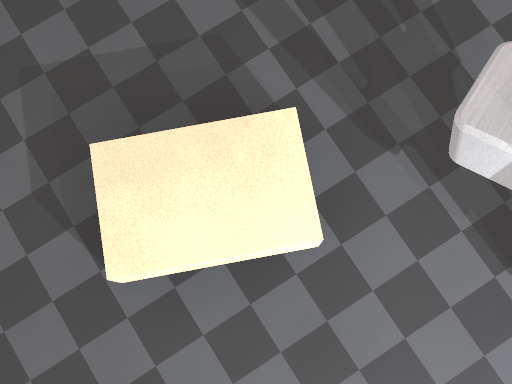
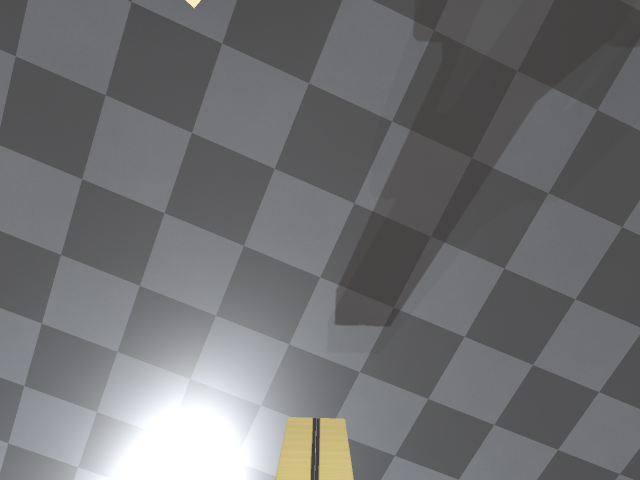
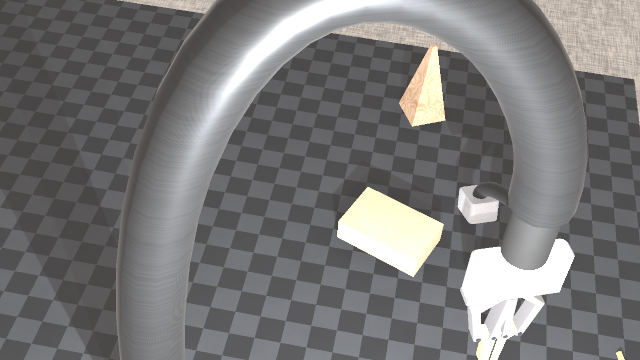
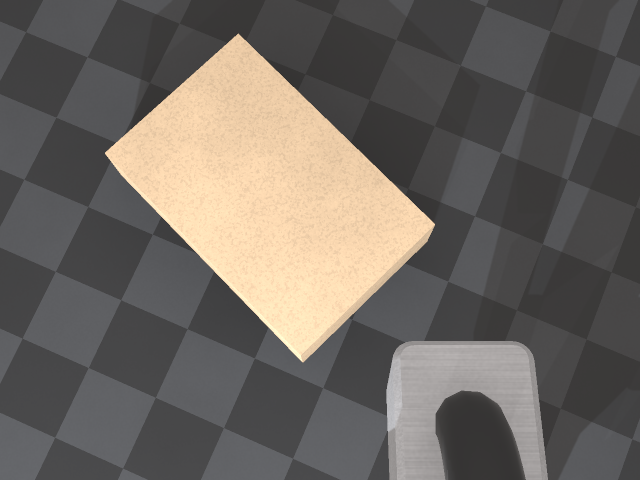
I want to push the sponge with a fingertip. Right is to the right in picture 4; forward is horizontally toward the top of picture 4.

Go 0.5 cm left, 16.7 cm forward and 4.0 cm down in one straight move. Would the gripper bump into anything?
Yes
